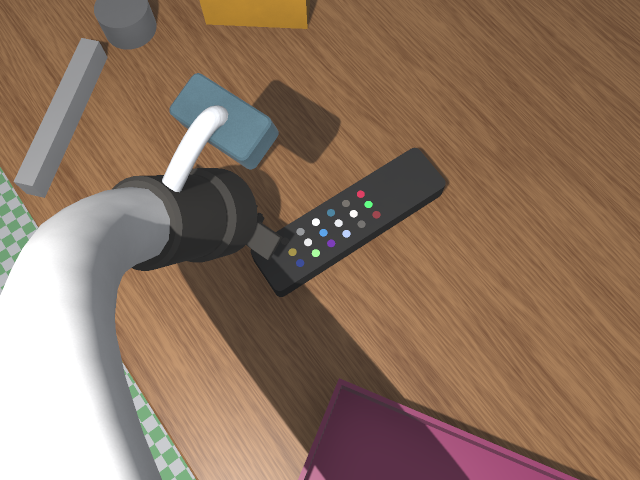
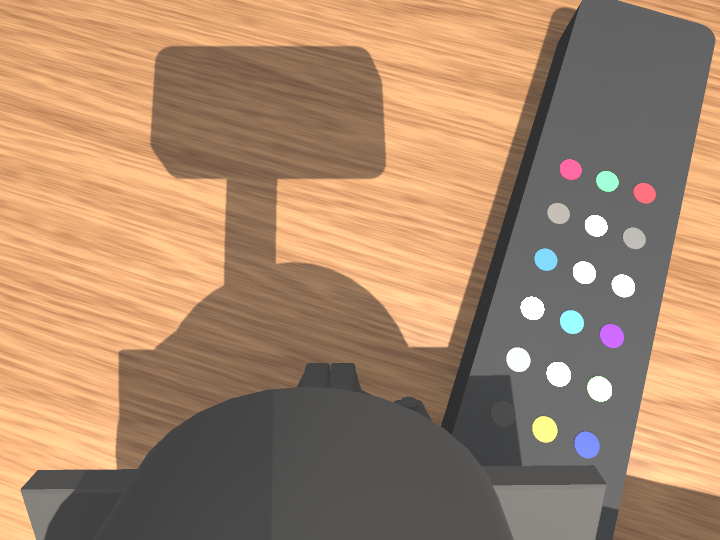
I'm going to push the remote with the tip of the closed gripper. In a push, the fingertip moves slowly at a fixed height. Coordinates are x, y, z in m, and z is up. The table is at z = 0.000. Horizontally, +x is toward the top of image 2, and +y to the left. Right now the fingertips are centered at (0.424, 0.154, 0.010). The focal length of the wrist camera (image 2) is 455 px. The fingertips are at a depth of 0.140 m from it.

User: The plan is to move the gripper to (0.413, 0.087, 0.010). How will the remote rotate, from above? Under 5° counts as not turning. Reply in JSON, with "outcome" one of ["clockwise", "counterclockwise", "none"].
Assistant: {"outcome": "counterclockwise"}
